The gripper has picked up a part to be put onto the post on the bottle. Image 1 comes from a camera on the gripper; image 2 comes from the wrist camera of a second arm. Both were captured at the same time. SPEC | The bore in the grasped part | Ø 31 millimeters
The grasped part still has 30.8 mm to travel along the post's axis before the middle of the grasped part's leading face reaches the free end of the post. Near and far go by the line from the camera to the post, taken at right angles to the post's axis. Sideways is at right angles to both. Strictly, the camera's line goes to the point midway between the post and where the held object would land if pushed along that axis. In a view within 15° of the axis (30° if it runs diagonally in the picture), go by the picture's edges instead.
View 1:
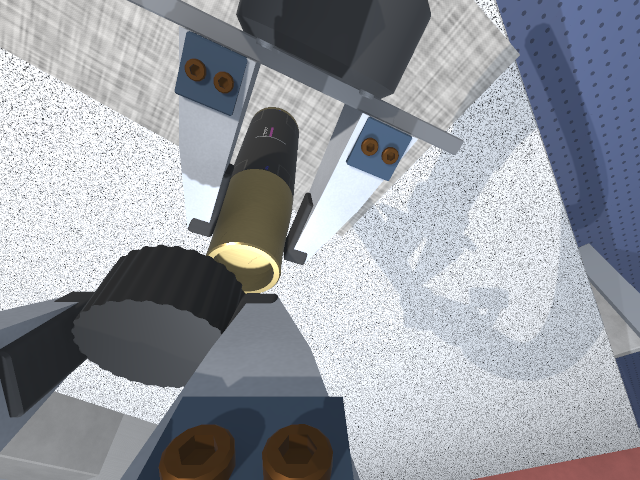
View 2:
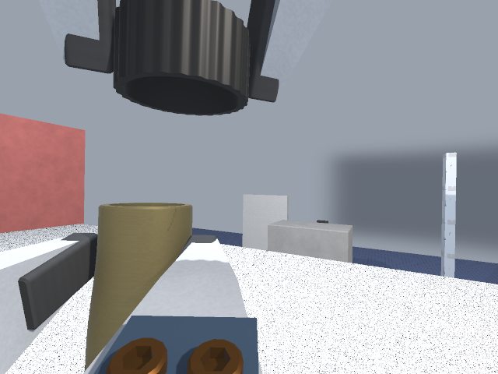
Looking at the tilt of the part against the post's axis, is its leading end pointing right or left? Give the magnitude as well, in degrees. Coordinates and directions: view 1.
right, 1.2°
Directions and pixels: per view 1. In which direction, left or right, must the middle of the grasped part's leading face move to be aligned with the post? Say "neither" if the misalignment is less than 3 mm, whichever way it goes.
right
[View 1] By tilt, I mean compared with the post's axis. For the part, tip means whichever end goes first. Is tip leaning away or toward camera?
away
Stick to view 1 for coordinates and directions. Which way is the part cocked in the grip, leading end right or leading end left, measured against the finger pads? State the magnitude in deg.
0.0°
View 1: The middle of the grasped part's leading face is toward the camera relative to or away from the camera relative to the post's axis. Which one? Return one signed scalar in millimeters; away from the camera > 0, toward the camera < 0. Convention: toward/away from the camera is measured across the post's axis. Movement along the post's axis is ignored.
-19
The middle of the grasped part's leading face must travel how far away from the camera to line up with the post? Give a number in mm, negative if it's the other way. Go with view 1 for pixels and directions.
19
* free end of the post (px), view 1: (242, 271)
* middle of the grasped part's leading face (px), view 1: (180, 294)
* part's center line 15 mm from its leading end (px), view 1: (160, 342)
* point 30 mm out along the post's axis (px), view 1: (226, 339)
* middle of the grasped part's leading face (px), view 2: (185, 99)
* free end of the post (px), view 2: (148, 204)
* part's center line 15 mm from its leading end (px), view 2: (186, 45)
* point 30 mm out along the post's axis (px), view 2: (151, 120)
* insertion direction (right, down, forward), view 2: [-0.02, 1.00, -0.02]
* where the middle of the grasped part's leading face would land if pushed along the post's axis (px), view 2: (182, 208)
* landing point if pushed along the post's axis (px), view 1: (208, 224)
